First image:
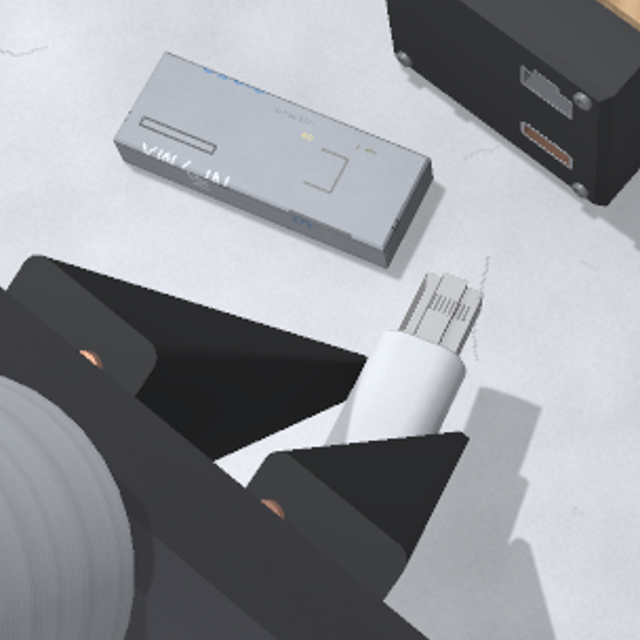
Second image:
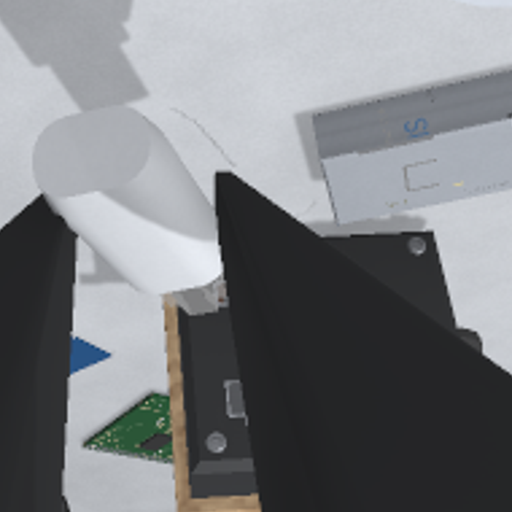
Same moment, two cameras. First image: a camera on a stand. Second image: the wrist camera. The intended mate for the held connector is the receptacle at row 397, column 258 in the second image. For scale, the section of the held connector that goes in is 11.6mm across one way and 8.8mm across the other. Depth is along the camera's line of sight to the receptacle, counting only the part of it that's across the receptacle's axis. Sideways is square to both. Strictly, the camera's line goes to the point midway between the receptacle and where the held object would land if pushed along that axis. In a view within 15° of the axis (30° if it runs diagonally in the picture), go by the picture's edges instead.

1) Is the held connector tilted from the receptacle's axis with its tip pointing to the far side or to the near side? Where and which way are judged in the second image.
Far side
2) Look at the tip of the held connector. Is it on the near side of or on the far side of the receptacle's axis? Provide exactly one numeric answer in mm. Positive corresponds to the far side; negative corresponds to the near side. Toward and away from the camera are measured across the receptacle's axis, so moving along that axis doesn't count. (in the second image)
0
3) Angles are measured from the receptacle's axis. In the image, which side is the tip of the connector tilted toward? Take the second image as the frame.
Right
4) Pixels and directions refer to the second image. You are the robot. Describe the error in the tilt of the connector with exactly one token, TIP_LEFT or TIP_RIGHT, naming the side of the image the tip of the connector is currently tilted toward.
TIP_RIGHT
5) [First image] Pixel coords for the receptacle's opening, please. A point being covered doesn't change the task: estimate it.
(546, 92)
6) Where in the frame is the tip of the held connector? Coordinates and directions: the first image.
(454, 289)
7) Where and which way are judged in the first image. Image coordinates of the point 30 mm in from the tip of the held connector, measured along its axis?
(391, 420)
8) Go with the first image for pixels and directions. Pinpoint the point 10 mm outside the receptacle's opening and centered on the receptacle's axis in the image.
(514, 127)
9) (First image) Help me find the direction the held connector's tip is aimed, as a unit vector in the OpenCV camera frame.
[0.33, -0.77, 0.55]
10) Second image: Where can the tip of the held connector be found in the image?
(201, 283)
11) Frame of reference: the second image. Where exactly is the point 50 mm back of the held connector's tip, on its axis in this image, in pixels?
(96, 158)
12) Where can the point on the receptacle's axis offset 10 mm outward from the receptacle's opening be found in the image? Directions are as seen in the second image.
(261, 376)
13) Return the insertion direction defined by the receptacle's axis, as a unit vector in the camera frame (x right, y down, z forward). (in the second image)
[-0.01, 0.55, 0.83]
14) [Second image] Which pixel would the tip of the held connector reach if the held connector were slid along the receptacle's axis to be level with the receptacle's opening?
(197, 390)
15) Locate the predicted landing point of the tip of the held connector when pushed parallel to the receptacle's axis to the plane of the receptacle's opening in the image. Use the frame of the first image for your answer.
(594, 133)
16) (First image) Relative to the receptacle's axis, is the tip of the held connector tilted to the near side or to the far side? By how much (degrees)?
Far side, 15°
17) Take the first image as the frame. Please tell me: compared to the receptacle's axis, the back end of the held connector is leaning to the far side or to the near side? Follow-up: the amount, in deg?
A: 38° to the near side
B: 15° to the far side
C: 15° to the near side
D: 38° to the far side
C
